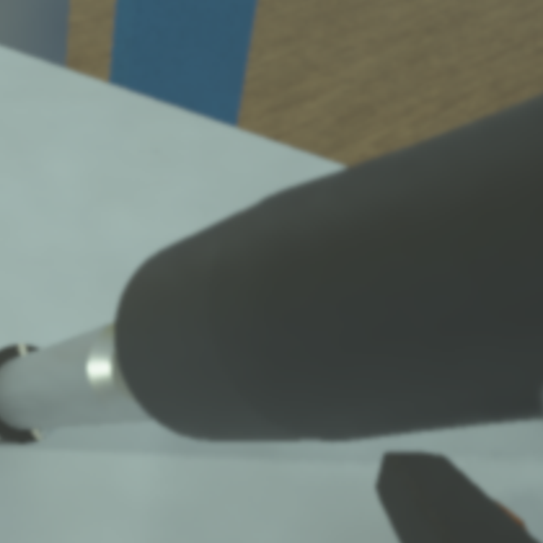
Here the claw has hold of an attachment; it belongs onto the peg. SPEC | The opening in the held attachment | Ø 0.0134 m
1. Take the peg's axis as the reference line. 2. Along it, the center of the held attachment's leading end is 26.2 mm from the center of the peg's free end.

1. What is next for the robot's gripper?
Move the attachment 1.4 mm down in the image and 3.9 mm farther from the camera. Then guide it straight on.
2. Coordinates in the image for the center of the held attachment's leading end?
(207, 339)
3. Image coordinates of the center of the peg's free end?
(145, 367)
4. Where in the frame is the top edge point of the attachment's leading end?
(183, 241)
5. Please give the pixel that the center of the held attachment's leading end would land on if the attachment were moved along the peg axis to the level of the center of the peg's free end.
(111, 363)
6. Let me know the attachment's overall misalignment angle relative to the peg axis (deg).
1°
